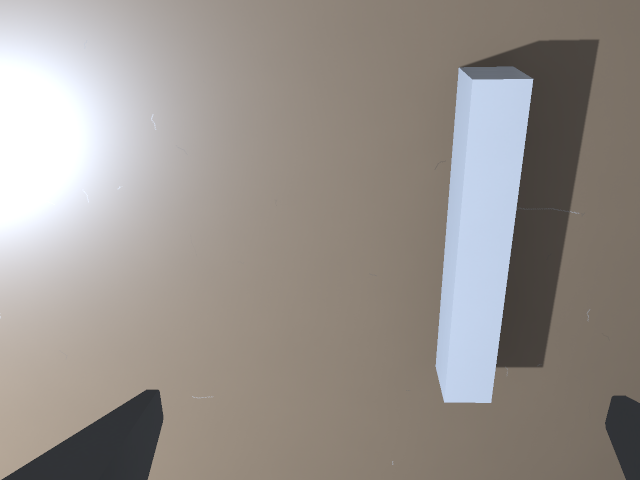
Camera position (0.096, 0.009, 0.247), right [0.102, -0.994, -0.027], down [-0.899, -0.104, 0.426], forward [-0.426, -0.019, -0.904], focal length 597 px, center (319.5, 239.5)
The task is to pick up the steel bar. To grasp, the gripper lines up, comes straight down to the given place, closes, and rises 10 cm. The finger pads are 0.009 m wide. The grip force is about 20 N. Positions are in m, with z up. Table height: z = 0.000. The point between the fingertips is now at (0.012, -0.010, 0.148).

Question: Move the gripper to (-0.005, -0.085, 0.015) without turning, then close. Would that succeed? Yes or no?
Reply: Yes

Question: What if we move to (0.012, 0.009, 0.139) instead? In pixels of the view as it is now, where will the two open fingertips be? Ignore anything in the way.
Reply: (87, 370) and (509, 376)

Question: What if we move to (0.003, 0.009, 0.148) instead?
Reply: (76, 426) and (509, 432)
